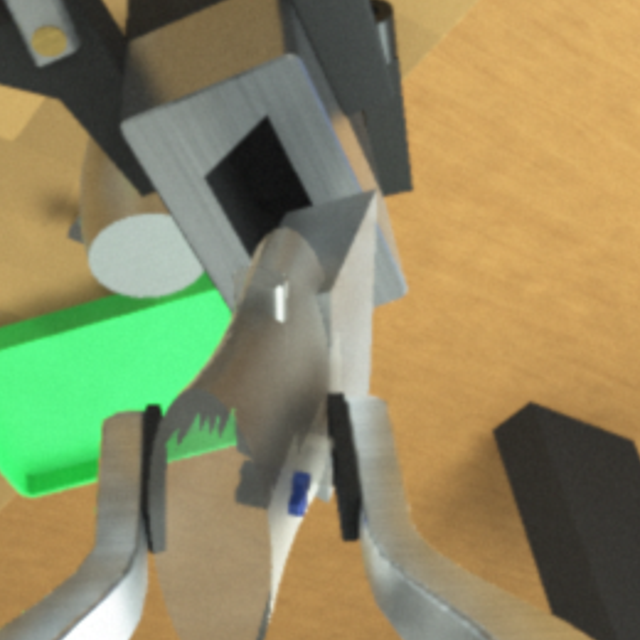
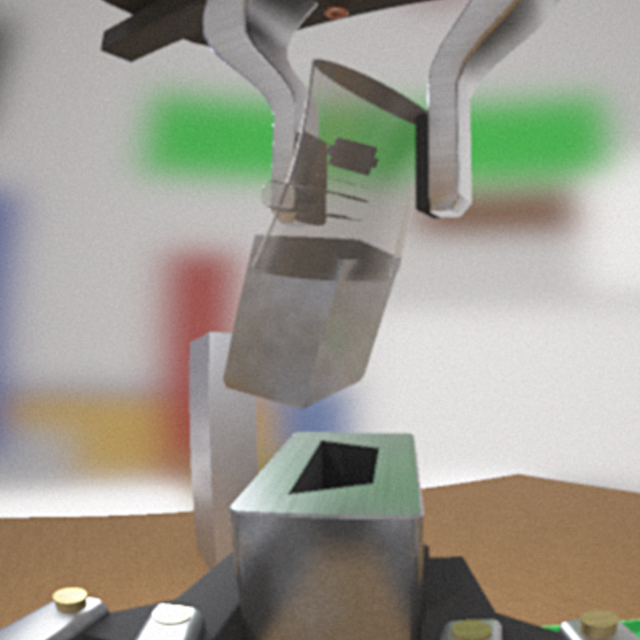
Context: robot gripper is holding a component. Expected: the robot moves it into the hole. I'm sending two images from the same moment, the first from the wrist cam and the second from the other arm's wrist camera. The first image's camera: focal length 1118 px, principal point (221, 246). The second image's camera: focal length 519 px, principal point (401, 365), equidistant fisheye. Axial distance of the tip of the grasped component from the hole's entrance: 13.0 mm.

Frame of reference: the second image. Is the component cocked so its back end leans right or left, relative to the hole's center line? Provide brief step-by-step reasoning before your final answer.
Tip at (307, 380)
30 mm back along its center line: (359, 199)
If it were straight, that would be at (307, 197)
The difference has a component of 51.0 px right
At about 6.42 px/mm, that's 51.0 / 6.42 = 7.9 mm
Its back end leans asin(7.9 / 30) = 15° that way, so its tip points left
=> right
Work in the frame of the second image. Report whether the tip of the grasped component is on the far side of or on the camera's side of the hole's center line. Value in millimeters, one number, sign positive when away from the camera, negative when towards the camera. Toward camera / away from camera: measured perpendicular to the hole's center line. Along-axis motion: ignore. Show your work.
The second image: tip at (307, 380), hole at (341, 463)
The first image: tip at (332, 281), hole at (272, 217)
Let g be the gap along the axis, d the offset away from the second image's camera, and s the offset to the right in the second image
s ≈ -5.2 mm
In the second image it looks 13.5 mm out along the axis: 0.96 g + 0.29 d + 0.01 s = 13.5
In the first image it looks 8.9 mm out along the axis: 0.61 g + 0.71 d + 0.34 s = 8.9
Solving: g = 12.9 mm, d = 3.9 mm
=> +3.9
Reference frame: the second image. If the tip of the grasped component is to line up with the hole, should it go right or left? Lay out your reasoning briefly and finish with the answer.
Tip at (307, 380), hole at (341, 463)
Gap along the axis ≈ 13.0 mm
Pushed straight in, it lands at (309, 457)
Its miss has a component of 31.7 px left
Scale that way ≈ 6.09 px/mm
Offset = 31.7 / 6.09 = 5.2 mm
=> right
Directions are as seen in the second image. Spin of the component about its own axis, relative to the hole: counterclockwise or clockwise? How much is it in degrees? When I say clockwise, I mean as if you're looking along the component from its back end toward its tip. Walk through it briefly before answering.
Across its tip, its midline runs from (282, 368) to (334, 393)
Matched to the hole, that would run from (277, 371) to (338, 390)
So it's rolled about 21° clockwise
=> clockwise, 21 deg
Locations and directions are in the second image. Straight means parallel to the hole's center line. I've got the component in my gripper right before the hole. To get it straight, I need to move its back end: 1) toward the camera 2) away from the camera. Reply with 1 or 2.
2
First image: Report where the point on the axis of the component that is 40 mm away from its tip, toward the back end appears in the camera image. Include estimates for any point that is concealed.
(229, 509)
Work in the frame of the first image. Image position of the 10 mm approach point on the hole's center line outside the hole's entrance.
(278, 265)
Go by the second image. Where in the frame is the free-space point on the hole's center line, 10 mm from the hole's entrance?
(340, 402)
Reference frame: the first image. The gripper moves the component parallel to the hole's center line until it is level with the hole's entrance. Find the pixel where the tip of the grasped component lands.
(320, 218)
